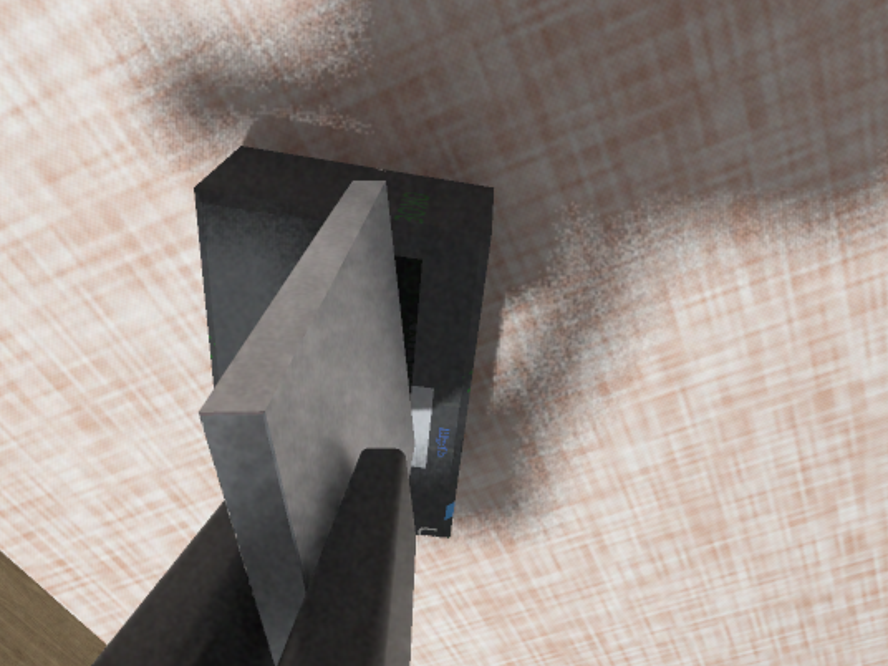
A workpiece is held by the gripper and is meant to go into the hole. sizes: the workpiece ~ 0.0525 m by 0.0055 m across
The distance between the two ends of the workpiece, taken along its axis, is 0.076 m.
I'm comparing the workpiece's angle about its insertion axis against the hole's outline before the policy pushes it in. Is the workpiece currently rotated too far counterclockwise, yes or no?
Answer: Yes.
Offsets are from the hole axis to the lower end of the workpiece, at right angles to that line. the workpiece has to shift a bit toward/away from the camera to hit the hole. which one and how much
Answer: away, 16 mm
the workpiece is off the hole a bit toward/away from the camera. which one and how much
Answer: toward, 16 mm
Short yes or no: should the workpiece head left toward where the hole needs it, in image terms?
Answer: No
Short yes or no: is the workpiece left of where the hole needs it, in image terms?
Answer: Yes
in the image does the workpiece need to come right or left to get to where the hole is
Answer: right
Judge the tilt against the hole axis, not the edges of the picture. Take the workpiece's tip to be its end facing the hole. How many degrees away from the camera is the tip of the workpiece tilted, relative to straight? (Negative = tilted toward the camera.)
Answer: 2°
